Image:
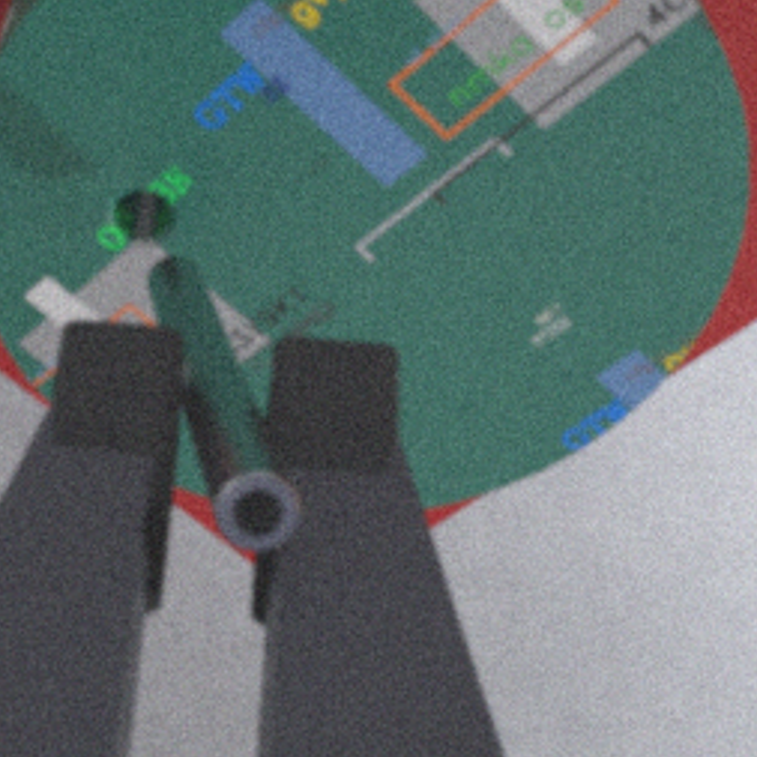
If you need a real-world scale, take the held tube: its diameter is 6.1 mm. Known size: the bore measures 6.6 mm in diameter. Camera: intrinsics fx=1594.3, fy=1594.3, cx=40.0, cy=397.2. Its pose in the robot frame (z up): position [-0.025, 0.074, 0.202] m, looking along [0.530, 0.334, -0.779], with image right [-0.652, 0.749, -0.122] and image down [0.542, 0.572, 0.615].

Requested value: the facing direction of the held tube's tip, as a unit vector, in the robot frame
[0.33, 0.12, -0.94]
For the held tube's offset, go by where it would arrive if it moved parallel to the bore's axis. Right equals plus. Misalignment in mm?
4 mm
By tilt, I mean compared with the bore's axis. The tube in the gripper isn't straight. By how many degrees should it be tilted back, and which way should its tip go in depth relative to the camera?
20°, tip toward the camera
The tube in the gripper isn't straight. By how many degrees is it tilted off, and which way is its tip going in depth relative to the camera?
20°, tip away from the camera
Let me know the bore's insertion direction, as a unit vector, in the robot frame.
[0.00, 0.00, -1.00]
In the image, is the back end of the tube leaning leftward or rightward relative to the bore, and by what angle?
Rightward, 6°
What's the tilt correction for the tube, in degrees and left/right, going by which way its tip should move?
6° right
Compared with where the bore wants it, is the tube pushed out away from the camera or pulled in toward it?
Pushed out
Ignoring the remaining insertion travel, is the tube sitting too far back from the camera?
Yes.
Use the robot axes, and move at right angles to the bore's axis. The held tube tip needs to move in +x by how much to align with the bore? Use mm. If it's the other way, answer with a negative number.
0
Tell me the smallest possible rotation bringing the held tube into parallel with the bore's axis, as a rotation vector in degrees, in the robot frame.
[-7, 20, 0]
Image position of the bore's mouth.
[141, 218]
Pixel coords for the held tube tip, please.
[174, 282]
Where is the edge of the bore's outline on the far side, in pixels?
[138, 242]
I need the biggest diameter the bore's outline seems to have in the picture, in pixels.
59 px
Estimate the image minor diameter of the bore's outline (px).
50 px
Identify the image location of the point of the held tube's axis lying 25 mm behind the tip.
[199, 351]
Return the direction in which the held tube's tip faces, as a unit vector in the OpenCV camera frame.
[-0.01, -0.33, 0.95]
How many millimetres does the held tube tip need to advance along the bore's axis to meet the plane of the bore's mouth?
7 mm
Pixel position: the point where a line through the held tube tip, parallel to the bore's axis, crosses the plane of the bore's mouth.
[178, 245]
